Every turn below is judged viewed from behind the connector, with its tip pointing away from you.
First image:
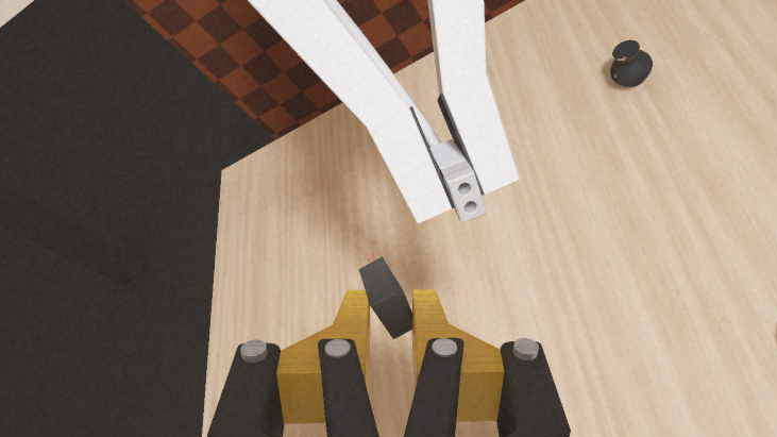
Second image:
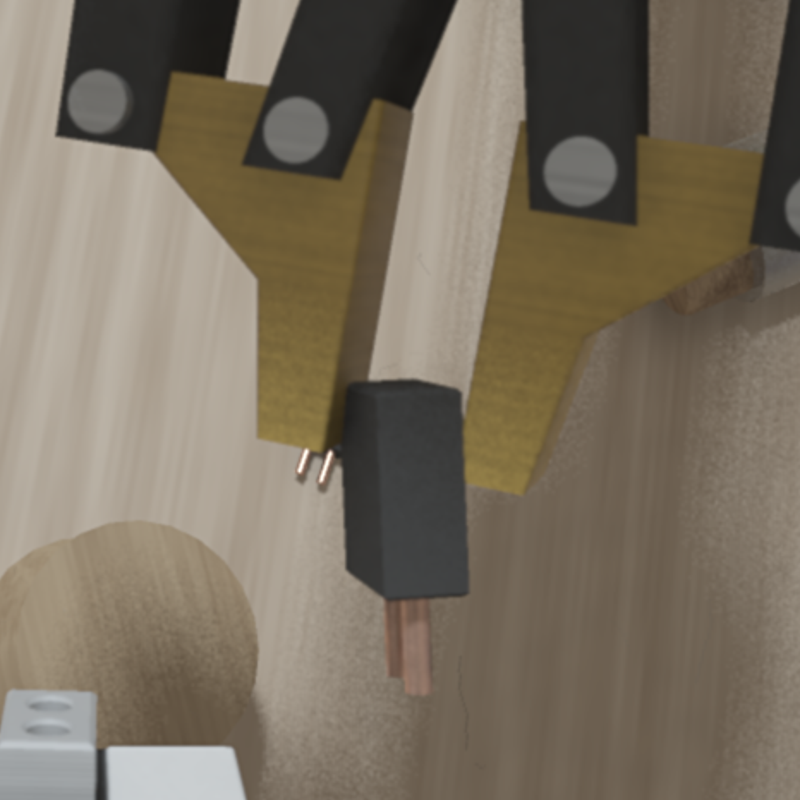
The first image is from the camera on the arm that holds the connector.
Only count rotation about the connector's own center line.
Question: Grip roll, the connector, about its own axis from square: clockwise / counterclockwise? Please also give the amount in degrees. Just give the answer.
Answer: 26.4° counterclockwise

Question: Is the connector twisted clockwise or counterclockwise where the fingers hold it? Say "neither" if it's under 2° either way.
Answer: Counterclockwise
